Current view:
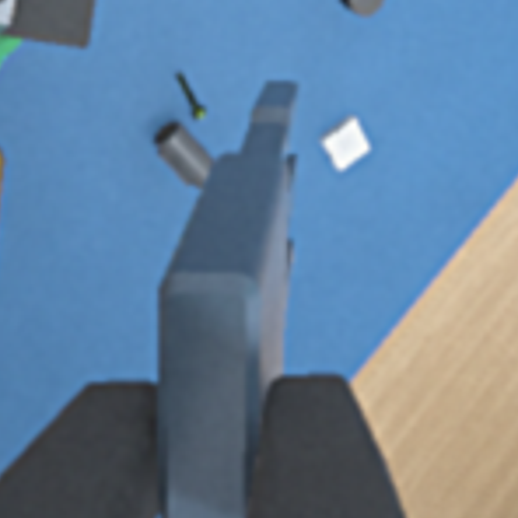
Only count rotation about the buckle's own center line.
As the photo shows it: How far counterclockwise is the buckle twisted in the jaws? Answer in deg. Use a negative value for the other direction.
-4
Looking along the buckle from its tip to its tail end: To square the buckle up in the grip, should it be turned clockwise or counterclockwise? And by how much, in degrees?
Clockwise, 4°
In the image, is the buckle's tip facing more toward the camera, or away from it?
Away
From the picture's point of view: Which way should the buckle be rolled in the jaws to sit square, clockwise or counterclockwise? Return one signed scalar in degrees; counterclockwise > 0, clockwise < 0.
+4
